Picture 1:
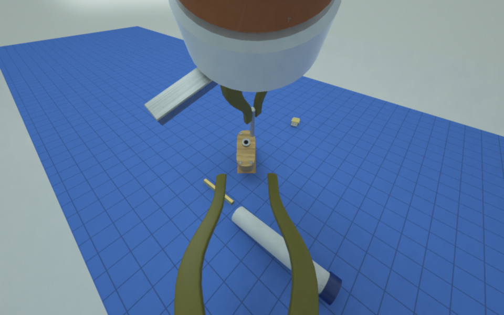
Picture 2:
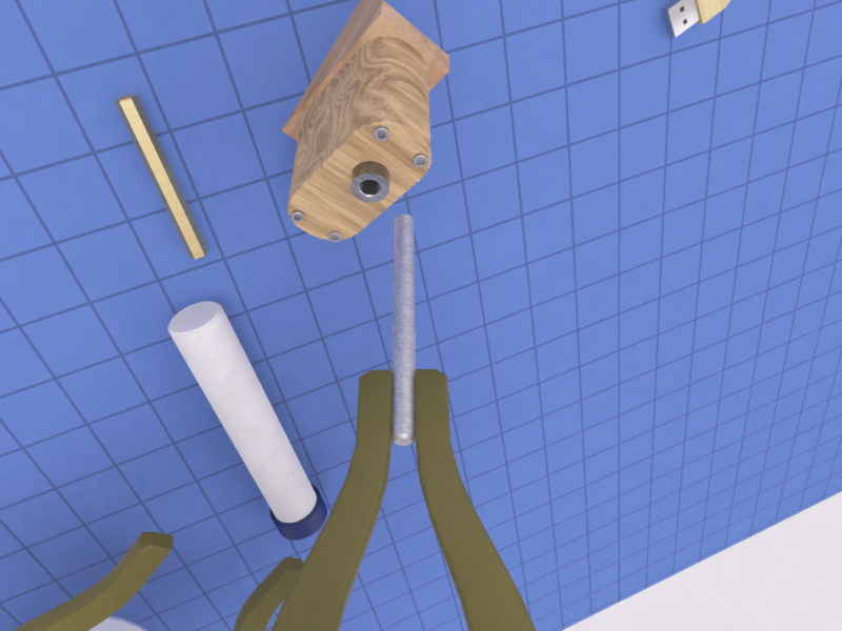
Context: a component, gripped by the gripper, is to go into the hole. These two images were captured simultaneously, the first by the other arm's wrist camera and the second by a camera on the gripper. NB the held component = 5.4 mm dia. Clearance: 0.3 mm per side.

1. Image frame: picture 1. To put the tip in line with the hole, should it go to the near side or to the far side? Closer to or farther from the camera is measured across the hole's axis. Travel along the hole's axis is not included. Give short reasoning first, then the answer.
Picture 1: tip at (252, 135), hole at (246, 142)
Picture 2: tip at (404, 219), hole at (370, 188)
Let g be the gap along the axis, d the offset away from picture 1's camera, and s the offset to the right in picture 1
s ≈ 8.5 mm
In picture 1 it looks 8.0 mm out along the axis: 0.34 g + 0.94 d - 0.05 s = 8.0
In picture 2 it looks 7.9 mm out along the axis: 0.68 g - 0.61 d + 0.41 s = 7.9
Solving: g = 11.0 mm, d = 5.0 mm
So: Near side
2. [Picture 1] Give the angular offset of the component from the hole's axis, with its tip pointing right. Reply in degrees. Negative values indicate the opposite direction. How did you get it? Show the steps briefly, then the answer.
Tip at (252, 135)
50 mm back along its center line: (252, 117)
If it were straight, that would be at (252, 117)
The difference has a component of 0.1 px left
At about 0.97 px/mm, that's 0.1 / 0.97 = 0.1 mm
Its rear end leans asin(0.1 / 50) = 0° that way
So: 0
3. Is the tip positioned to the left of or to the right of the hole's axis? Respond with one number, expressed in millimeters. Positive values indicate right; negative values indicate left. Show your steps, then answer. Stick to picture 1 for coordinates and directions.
Tip at (252, 135), hole at (246, 142)
Gap along the axis ≈ 11.0 mm
Pushed straight in, it lands at (252, 138)
Its miss has a component of 6.3 px right
Scale that way ≈ 0.74 px/mm
Offset = 6.3 / 0.74 = 8.5 mm
So: +8.5
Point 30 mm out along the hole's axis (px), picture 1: (245, 133)
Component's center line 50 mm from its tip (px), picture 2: (403, 375)
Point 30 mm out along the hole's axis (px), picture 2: (366, 268)
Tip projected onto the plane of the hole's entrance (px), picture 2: (404, 191)
